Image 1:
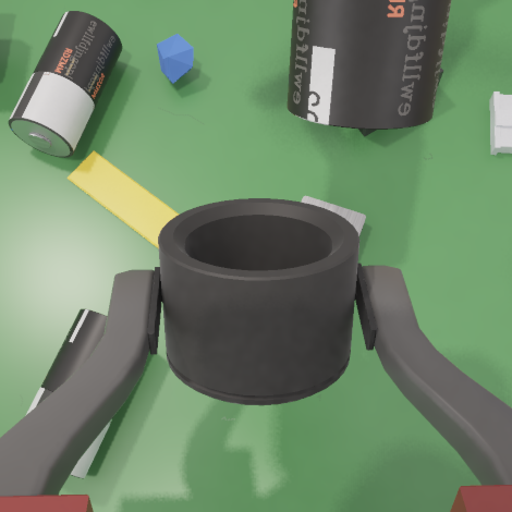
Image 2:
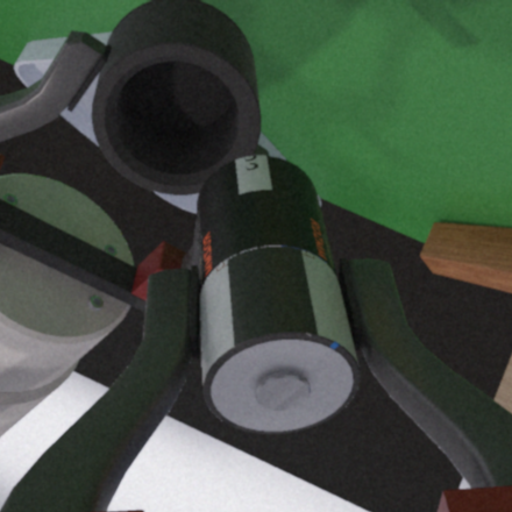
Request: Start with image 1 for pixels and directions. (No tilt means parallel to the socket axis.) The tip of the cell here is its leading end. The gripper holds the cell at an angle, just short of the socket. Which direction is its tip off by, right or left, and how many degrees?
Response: Left, 2 degrees
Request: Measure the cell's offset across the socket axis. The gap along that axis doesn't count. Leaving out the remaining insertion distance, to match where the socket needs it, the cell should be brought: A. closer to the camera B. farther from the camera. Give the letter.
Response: A
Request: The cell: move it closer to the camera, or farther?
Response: Closer
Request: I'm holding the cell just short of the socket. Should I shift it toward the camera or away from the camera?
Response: I should shift it toward the camera.
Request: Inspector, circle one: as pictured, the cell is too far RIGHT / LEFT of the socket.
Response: Right
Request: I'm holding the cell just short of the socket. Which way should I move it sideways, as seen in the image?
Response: Left.
